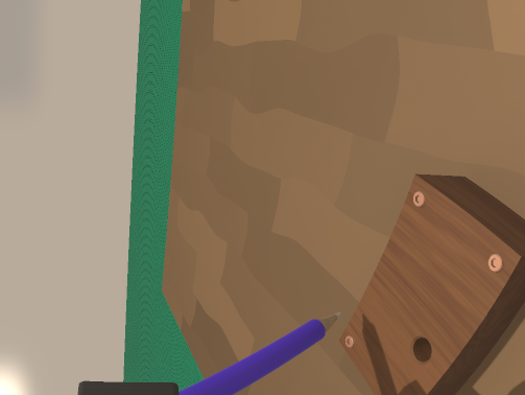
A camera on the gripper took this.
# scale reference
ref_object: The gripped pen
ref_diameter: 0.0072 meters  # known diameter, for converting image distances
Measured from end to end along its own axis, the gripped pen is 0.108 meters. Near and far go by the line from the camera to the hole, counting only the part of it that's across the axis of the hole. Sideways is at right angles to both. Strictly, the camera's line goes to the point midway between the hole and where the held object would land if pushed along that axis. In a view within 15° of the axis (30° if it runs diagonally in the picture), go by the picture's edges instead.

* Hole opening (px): [420, 350]
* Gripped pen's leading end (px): [340, 313]
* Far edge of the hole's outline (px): [412, 352]
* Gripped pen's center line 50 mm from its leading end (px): [236, 377]
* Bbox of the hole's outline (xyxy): [411, 338, 430, 362]
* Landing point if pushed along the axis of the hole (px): [364, 308]
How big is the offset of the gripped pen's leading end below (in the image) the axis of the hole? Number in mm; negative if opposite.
-19.0
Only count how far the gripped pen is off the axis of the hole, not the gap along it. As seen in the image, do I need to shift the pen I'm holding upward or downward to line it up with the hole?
downward
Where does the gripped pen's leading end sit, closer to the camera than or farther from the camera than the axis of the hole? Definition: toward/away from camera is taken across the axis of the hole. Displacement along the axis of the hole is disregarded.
Farther
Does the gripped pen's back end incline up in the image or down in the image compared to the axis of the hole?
Down
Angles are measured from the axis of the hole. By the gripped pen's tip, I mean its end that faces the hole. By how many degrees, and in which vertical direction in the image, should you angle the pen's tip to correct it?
16° down
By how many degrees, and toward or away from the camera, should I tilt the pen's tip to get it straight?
13 degrees, toward the camera.
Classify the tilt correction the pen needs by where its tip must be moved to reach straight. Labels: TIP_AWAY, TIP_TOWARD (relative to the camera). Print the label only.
TIP_TOWARD
